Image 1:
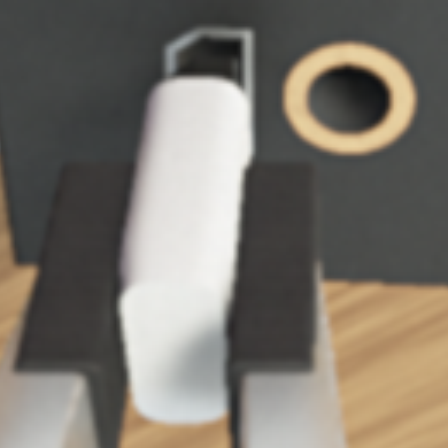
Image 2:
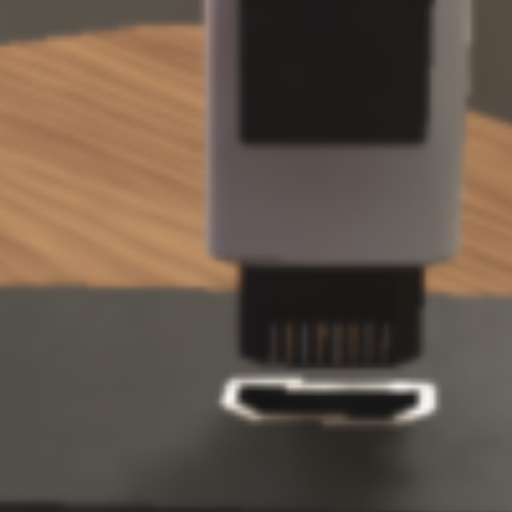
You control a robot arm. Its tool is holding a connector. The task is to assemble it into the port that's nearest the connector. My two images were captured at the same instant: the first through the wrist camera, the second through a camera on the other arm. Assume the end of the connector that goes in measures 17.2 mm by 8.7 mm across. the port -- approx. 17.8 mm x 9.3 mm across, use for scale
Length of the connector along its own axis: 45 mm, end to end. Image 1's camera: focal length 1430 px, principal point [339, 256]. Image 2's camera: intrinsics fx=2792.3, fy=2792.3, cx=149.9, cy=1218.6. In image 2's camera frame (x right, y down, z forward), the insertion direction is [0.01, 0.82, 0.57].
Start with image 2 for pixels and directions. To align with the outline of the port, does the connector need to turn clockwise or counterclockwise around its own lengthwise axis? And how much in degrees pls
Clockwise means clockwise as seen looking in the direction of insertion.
2° clockwise

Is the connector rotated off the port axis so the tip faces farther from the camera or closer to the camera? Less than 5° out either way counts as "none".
none
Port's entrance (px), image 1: [210, 92]
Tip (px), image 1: [207, 111]
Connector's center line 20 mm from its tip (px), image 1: [195, 207]
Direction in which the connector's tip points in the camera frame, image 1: [0.00, -0.65, 0.76]
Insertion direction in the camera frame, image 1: [0.04, -0.65, 0.76]
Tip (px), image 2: [329, 355]
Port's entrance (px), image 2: [328, 402]
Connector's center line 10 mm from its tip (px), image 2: [332, 246]
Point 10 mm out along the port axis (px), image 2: [330, 295]
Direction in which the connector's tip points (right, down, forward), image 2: [0.01, 0.84, 0.54]
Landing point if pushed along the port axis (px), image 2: [328, 402]
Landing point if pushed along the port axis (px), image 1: [210, 92]
